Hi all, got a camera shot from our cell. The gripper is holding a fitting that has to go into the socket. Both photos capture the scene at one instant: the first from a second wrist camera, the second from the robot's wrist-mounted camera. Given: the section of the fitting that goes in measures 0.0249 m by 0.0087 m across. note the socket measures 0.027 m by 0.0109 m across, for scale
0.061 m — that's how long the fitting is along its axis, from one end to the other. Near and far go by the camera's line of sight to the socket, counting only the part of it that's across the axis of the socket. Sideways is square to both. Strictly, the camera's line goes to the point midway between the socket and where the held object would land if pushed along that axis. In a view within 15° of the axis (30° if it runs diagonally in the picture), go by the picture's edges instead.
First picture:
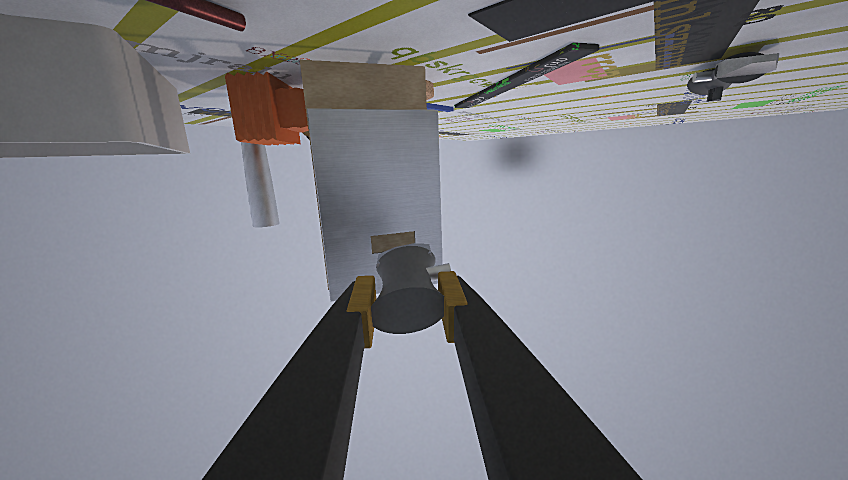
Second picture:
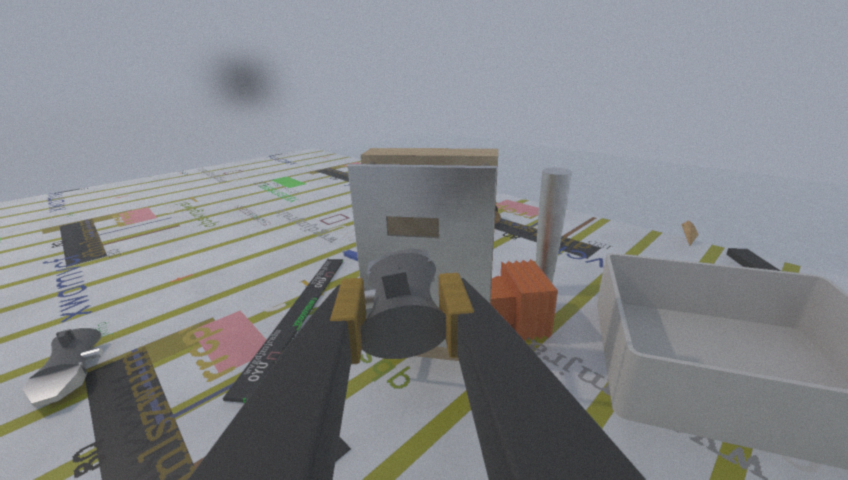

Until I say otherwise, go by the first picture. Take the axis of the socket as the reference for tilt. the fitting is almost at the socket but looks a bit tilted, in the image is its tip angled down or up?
its tip is angled up.

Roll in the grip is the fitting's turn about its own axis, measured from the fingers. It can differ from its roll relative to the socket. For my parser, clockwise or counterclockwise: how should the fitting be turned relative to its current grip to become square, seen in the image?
clockwise

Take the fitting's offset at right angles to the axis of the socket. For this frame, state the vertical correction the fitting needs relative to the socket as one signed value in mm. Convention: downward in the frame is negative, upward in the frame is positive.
-2 mm

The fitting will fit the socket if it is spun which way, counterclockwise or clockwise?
clockwise

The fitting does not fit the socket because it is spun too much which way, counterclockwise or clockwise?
counterclockwise

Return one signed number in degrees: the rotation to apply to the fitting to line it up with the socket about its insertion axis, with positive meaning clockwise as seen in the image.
9

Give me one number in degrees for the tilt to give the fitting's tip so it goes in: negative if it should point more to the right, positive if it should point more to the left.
+15°
